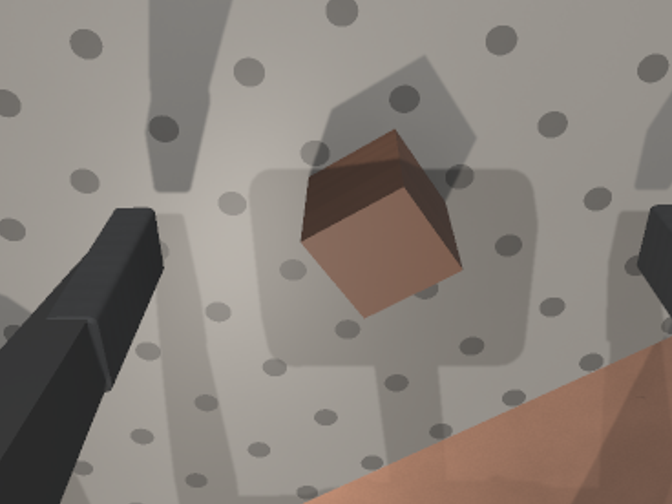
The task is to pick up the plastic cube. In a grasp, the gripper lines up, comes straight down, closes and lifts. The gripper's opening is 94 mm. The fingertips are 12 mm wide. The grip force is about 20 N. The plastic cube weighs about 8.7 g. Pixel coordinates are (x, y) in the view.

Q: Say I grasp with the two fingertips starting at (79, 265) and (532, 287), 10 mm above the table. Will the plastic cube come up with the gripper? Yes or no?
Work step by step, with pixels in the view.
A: Way in: clear.
The fingers overlap it by 11 mm from their tips.
They only catch its edge, so the first finger pushes it aside.
Answer: No
